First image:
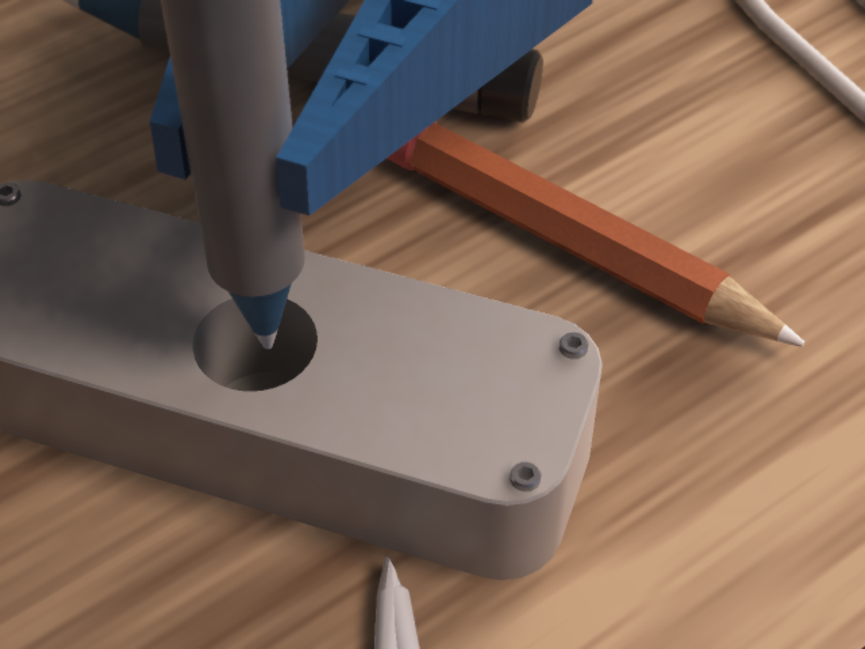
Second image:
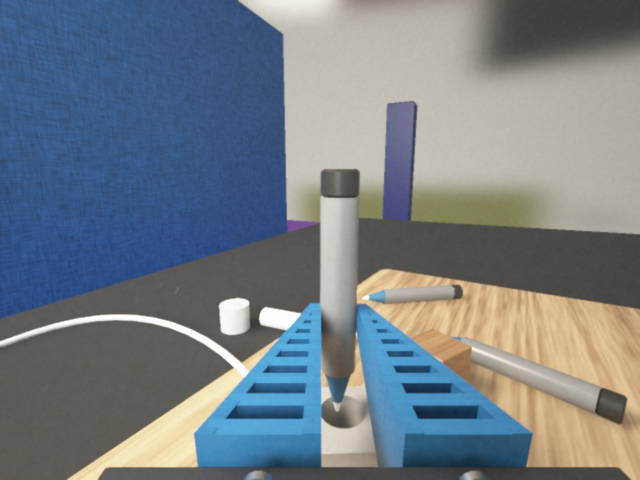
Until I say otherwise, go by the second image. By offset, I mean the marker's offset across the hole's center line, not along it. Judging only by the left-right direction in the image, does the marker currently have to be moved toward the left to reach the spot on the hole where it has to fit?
No
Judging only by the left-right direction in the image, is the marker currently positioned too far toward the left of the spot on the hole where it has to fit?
Yes
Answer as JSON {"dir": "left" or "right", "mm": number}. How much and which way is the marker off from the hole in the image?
{"dir": "left", "mm": 2.3}
